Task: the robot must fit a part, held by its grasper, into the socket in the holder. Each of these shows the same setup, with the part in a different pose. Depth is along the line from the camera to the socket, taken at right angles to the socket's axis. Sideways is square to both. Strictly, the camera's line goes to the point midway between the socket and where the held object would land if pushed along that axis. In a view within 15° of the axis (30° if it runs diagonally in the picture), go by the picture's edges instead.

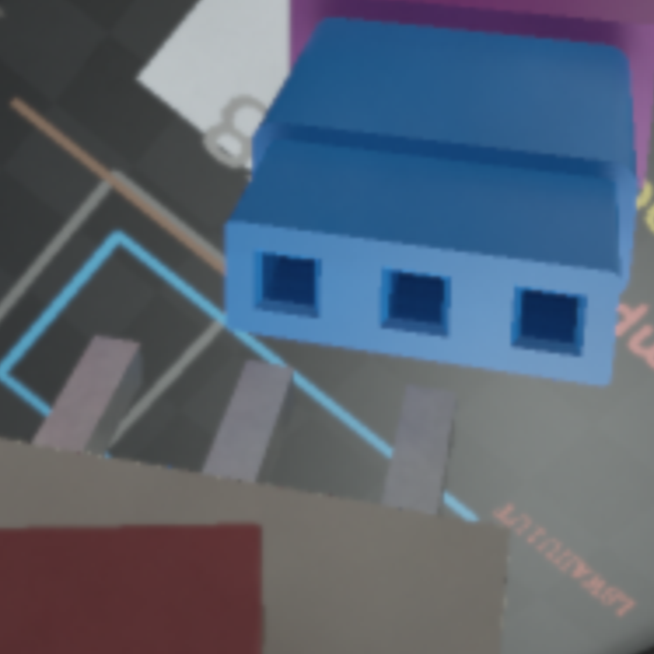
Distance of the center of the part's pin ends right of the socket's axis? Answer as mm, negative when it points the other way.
-9

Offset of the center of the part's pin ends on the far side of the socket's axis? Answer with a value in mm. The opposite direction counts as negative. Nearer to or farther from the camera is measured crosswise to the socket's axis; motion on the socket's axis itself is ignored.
-4

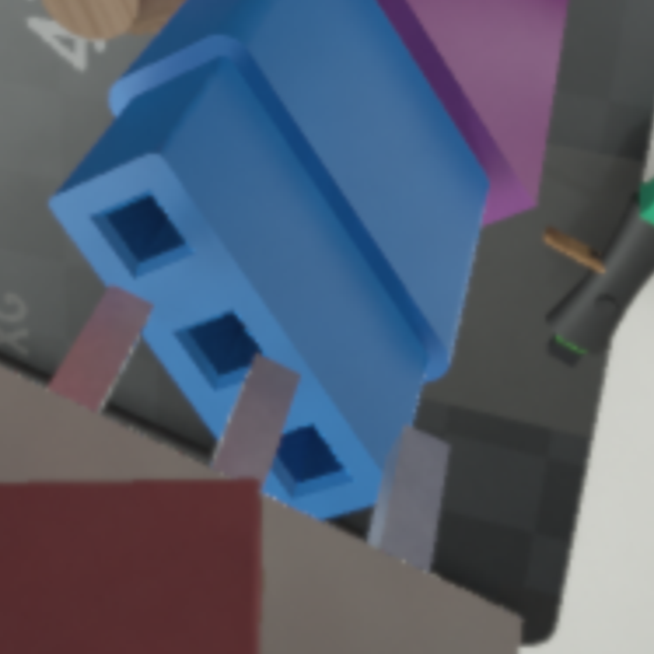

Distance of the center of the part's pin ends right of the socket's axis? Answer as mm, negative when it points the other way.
+4

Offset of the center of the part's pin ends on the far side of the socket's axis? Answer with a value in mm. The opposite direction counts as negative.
-5

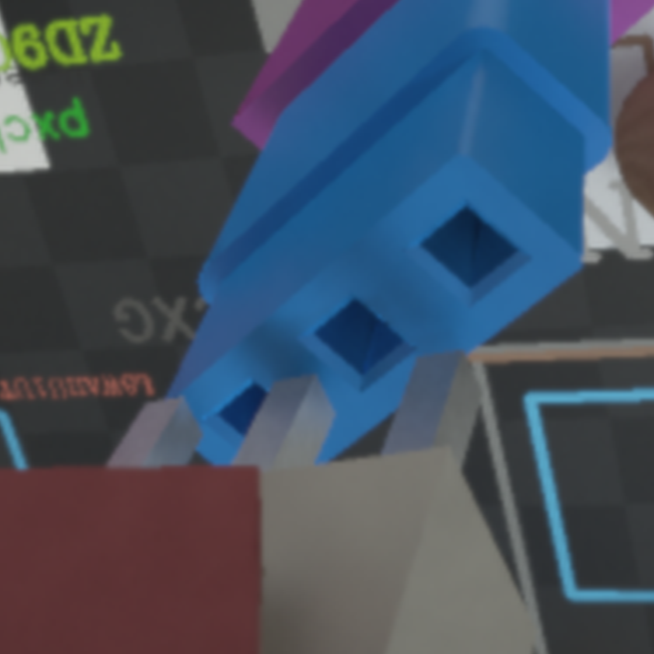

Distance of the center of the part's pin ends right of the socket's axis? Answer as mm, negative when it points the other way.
-2

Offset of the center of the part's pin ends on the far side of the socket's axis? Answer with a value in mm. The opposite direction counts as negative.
+5

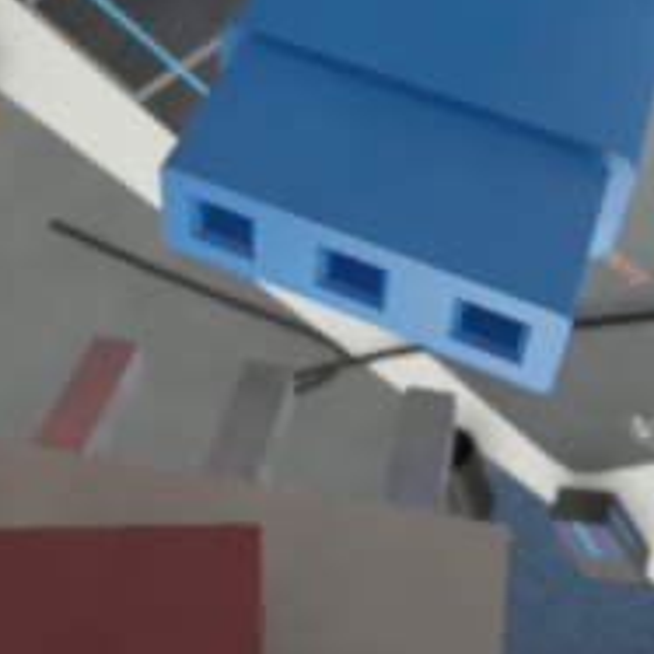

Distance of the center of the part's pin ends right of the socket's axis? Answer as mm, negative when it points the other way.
-2

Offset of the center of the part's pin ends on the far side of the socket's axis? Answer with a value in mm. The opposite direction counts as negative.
-3

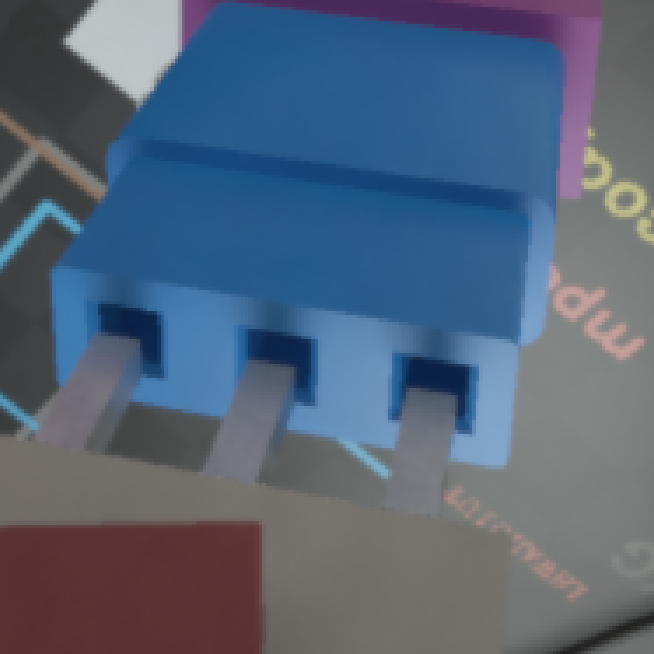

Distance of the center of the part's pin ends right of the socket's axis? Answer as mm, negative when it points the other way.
0

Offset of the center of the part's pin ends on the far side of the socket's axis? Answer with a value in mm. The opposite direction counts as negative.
0

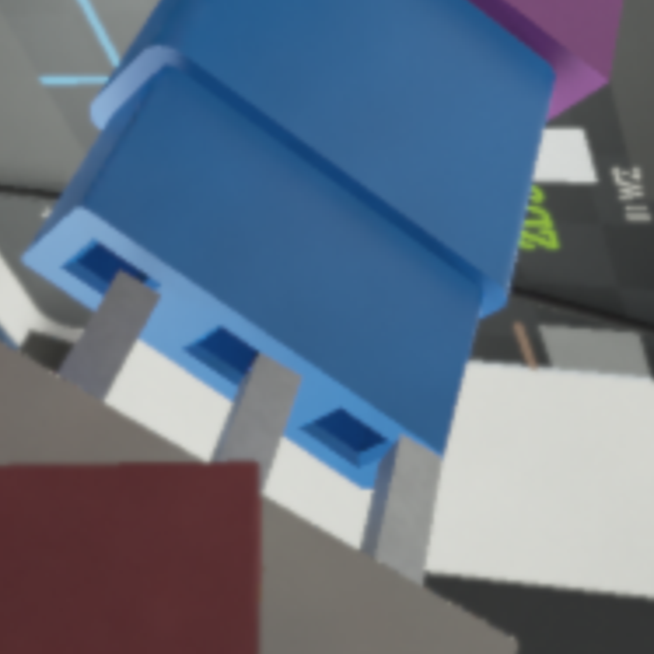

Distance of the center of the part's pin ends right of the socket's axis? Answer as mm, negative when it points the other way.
+3

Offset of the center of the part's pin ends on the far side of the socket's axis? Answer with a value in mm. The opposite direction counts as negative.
-6

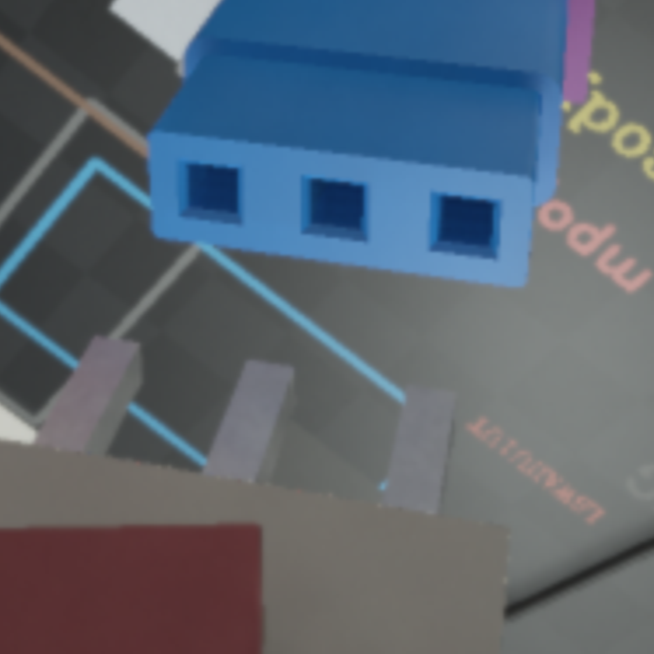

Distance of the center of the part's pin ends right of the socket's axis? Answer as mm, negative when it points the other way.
0

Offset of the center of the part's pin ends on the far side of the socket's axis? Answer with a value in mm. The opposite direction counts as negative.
0
